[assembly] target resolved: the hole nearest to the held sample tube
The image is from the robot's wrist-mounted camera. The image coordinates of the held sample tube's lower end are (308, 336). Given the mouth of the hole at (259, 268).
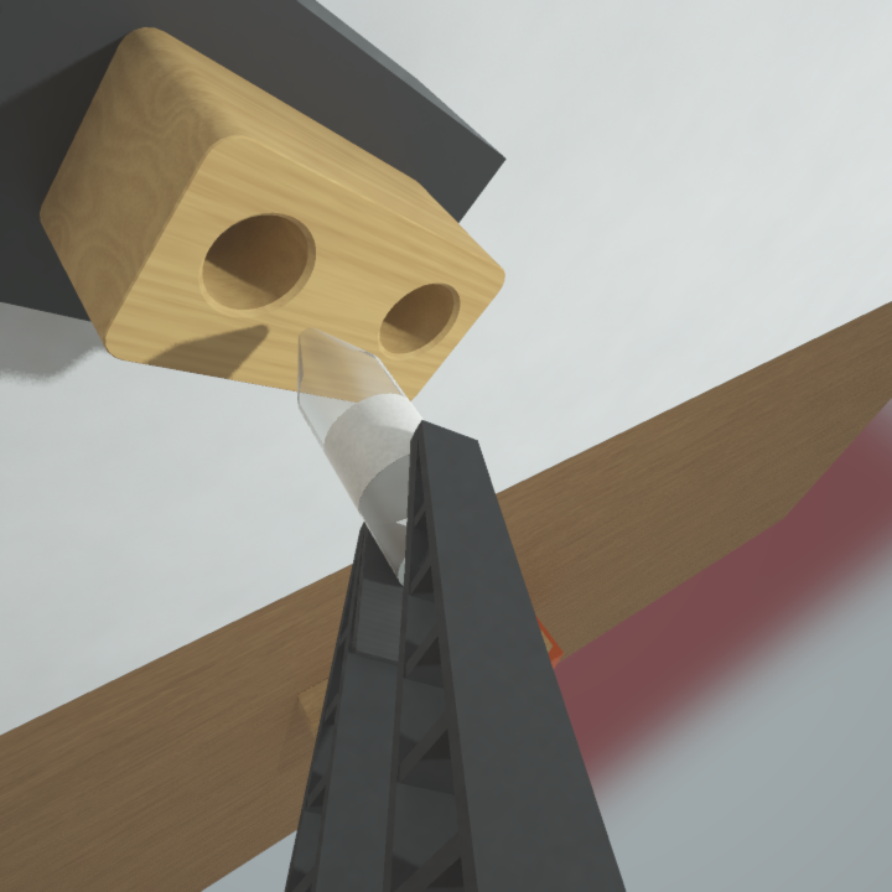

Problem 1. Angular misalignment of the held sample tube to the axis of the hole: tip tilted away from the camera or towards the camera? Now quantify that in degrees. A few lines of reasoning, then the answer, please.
If it were straight, the held sample tube would be seen about 49° from end-on
It's seen about 45° from end-on
Its tail end leans 49 - 45 = 4° towards the camera, so its tip points away from the camera
Answer: away, 4°
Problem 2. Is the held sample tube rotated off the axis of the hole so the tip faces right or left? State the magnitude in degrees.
right, 2°
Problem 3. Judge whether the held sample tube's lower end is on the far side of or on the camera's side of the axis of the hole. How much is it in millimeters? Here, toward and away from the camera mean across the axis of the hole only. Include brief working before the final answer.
Tip at (308, 336), hole at (259, 268)
Gap along the axis ≈ 7.7 mm
Pushed straight in, it lands at (290, 312)
Its miss has a component of 53.8 px away from the camera
Scale that way ≈ 3.89 px/mm
Offset = 53.8 / 3.89 = 13.8 mm
Answer: far side, 13.8 mm
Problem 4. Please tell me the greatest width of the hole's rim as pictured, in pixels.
113 px
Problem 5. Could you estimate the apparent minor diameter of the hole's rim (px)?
86 px
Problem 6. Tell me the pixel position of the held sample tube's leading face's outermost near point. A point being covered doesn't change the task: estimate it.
(303, 330)
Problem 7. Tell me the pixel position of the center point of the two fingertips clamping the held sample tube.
(416, 486)
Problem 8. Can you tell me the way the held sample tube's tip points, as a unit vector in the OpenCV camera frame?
[-0.50, -0.68, 0.54]
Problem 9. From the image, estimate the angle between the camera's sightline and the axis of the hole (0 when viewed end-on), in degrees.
43°
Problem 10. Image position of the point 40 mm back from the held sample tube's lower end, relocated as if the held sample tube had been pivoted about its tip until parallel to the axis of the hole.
(417, 487)
